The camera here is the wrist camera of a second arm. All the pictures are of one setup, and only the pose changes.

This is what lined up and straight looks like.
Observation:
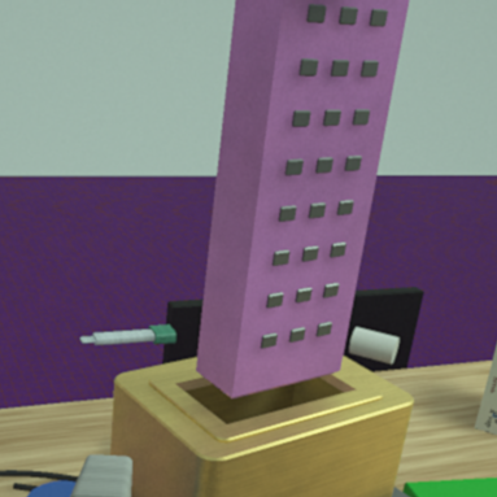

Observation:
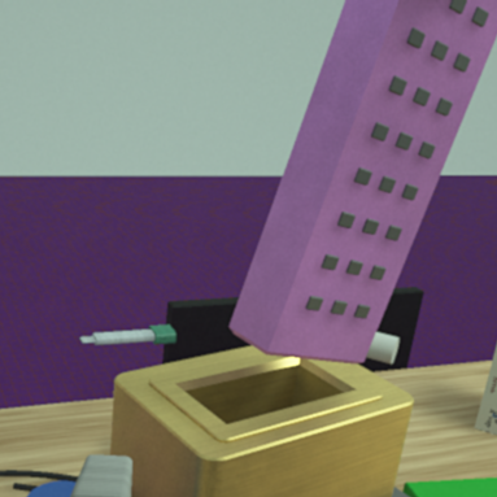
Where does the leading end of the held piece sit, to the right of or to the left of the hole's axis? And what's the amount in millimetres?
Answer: 6.9 mm right
